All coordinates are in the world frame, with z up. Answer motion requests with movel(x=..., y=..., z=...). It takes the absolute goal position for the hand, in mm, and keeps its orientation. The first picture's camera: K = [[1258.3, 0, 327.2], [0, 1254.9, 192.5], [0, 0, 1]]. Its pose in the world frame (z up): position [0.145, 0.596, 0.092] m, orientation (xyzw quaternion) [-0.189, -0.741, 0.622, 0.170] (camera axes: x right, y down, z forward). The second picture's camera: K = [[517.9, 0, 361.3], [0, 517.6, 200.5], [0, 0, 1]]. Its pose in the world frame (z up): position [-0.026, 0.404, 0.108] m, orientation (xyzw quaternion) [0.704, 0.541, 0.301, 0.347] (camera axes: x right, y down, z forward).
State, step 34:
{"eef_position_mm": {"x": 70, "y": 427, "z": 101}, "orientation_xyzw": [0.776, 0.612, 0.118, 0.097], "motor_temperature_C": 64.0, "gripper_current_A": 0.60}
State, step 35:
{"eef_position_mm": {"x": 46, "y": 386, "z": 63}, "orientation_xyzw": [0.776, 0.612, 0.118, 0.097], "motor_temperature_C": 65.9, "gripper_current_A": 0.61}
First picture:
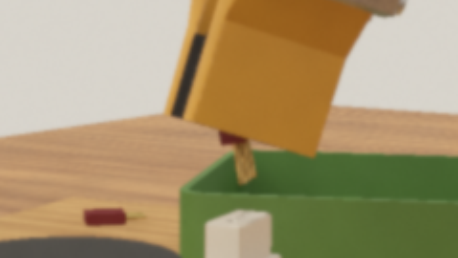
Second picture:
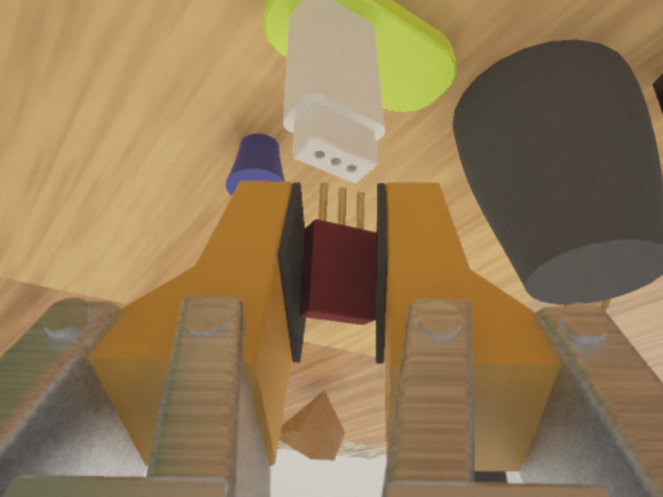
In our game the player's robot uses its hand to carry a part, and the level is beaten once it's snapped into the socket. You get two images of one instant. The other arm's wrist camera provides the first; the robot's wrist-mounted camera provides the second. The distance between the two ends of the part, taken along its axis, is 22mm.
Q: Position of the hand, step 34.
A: {"x": 70, "y": 427, "z": 101}

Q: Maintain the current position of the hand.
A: movel(x=46, y=386, z=63)
